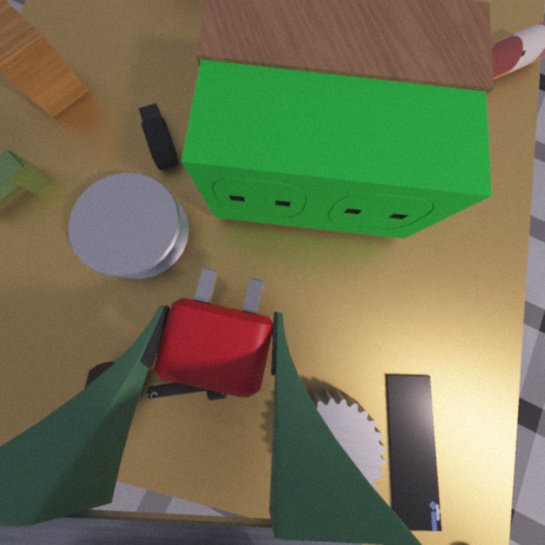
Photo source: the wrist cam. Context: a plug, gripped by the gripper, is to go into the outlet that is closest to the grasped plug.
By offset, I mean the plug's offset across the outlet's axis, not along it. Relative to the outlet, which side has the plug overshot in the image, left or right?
Left
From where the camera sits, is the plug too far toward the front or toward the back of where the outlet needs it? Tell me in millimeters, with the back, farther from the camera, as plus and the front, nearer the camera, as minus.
+3.1 mm
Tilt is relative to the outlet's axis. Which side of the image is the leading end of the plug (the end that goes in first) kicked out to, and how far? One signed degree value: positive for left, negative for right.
-6°
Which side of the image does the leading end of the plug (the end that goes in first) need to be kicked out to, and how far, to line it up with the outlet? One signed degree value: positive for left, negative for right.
6°
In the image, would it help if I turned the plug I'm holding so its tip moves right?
No
